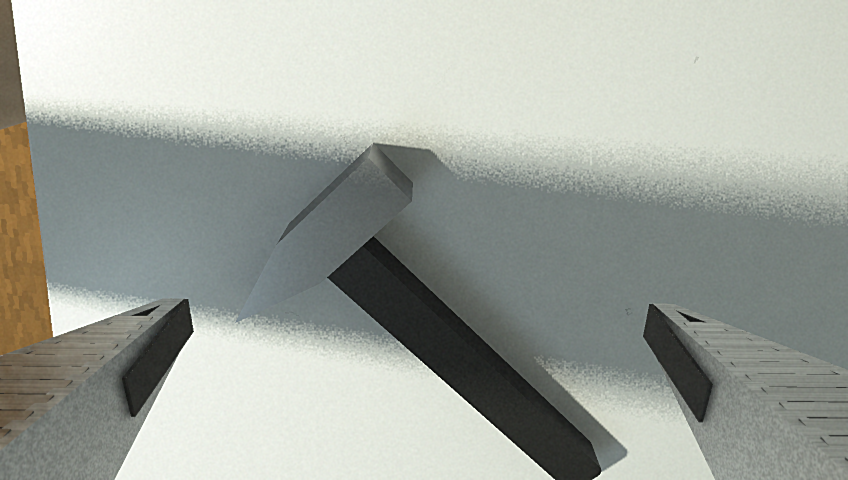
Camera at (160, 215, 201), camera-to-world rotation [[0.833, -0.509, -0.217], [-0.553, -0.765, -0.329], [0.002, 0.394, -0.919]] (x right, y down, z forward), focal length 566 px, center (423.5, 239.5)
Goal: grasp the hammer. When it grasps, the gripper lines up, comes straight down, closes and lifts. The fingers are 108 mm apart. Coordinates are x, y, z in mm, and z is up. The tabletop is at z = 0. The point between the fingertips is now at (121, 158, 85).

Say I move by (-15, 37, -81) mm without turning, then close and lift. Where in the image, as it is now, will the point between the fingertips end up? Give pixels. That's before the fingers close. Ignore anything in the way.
(327, 142)

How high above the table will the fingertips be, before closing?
3 mm

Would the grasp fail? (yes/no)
yes

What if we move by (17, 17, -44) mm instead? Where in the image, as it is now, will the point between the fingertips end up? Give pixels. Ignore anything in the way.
(435, 170)

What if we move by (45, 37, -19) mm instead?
(494, 63)
